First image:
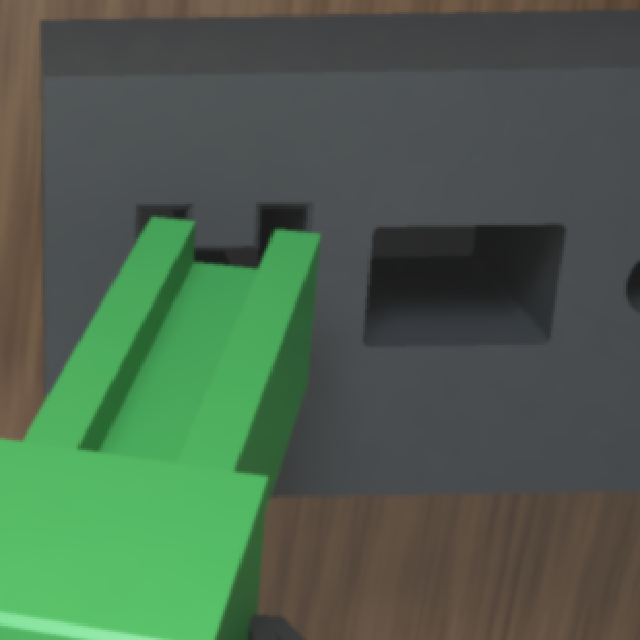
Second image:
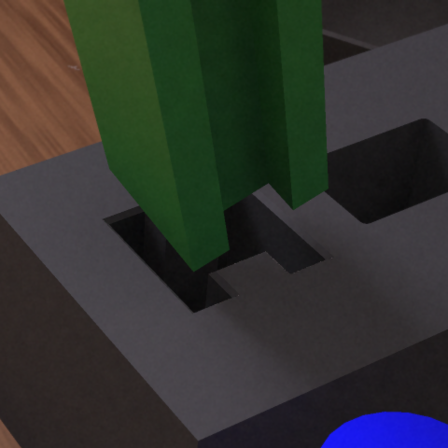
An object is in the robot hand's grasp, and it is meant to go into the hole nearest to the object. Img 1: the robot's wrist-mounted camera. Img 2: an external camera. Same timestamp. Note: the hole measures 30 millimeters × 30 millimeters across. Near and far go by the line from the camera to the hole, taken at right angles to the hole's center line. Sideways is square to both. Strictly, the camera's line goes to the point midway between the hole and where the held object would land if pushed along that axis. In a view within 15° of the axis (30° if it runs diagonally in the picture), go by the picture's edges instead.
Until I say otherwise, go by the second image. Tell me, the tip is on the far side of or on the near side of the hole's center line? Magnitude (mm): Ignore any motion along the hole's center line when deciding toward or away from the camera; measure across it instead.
1.5 mm to the far side
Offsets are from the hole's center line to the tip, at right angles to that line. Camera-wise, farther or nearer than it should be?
Farther
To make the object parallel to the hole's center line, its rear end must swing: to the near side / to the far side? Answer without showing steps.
far side
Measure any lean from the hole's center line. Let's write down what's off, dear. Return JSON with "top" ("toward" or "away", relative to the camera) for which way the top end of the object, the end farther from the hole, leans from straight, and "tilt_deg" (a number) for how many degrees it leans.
{"top": "toward", "tilt_deg": 18}
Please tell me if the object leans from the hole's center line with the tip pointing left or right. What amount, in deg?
8° right
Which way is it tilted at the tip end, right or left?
right
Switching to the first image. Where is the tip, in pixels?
[230, 302]
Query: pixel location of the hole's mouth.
[221, 290]
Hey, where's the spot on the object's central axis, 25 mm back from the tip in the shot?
[201, 369]
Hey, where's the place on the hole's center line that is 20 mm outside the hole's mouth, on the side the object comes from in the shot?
[234, 325]
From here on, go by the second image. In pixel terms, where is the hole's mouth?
[216, 237]
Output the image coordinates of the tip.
[216, 178]
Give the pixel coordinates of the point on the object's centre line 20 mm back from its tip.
[205, 109]
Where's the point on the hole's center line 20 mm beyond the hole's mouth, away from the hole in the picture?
[223, 151]
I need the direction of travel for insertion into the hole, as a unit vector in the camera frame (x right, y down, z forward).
[0.00, 0.72, 0.69]
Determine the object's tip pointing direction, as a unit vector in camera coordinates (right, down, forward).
[0.19, 0.48, 0.86]
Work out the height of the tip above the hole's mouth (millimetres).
12.8
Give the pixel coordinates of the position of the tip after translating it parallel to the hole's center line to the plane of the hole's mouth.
[211, 232]
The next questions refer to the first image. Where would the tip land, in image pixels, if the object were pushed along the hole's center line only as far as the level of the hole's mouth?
[222, 281]
